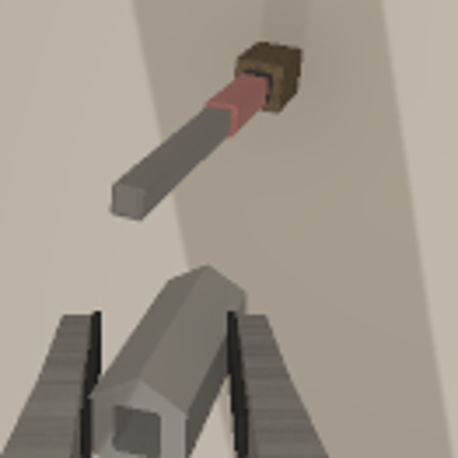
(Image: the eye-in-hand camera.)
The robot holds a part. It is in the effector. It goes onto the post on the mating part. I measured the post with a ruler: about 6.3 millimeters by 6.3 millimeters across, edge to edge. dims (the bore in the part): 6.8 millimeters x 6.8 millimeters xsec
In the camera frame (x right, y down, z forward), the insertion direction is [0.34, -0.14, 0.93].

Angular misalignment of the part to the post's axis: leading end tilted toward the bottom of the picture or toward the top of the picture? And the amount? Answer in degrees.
0°
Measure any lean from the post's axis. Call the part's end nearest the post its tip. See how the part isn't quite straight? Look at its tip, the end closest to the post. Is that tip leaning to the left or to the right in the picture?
Left
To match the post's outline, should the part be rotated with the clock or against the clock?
with
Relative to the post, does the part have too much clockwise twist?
No.
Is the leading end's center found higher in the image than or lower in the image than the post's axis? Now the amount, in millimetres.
12.2 mm lower
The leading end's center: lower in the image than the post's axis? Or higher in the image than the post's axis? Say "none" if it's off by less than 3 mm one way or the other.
Lower
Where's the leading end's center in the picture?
[206, 307]
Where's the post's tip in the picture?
[125, 203]
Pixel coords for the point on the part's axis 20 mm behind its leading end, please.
[173, 365]
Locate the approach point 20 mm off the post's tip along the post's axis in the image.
[80, 244]
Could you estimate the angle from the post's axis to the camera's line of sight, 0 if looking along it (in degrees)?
30
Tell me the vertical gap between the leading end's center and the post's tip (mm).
10.8
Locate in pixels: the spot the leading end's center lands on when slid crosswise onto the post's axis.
[102, 224]
